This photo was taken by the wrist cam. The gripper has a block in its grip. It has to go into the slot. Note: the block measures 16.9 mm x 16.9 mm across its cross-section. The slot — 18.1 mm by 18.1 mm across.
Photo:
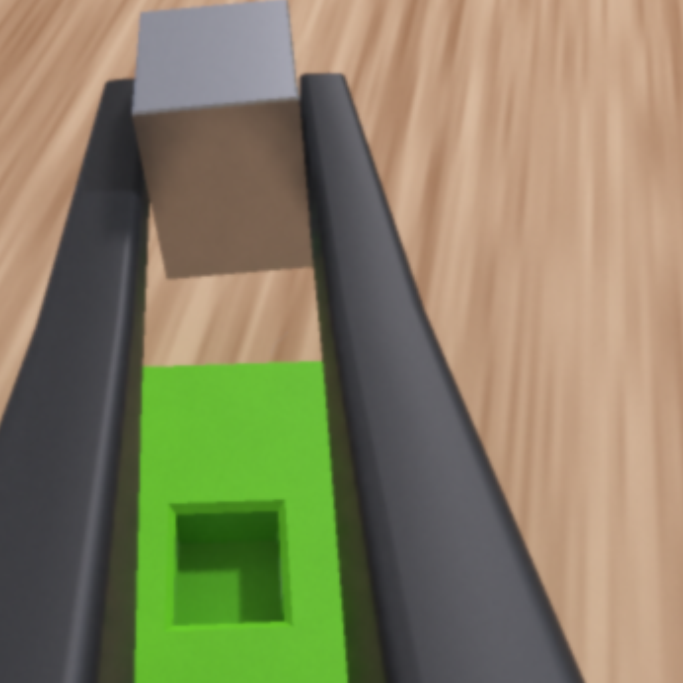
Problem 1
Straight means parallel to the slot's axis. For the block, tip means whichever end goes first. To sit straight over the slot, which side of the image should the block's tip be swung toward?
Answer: Left
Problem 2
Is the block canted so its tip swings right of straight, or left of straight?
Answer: Right
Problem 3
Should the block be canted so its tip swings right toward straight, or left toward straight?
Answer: Left
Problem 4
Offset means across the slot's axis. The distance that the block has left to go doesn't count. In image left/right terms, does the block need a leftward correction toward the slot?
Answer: Yes
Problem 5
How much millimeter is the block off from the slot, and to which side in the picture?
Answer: 2.8 mm to the right
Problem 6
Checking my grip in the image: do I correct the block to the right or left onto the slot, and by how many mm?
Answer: Left, 2.8 mm
